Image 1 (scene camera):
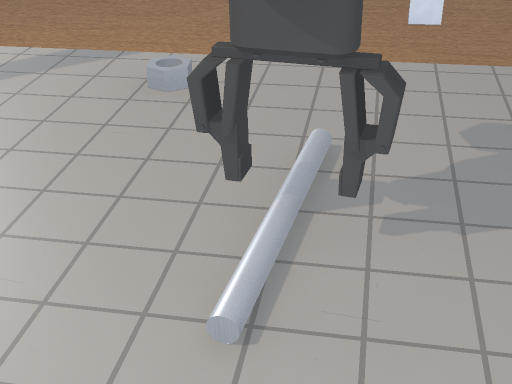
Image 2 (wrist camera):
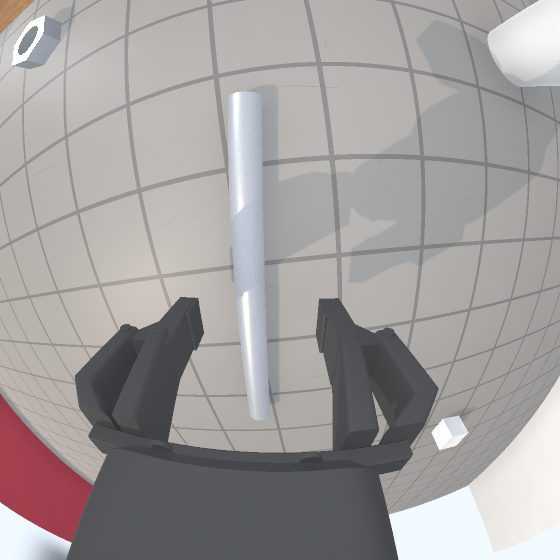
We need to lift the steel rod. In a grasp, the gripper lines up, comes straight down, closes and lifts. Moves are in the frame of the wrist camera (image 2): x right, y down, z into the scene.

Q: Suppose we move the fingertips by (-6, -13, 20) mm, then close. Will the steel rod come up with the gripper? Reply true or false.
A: true
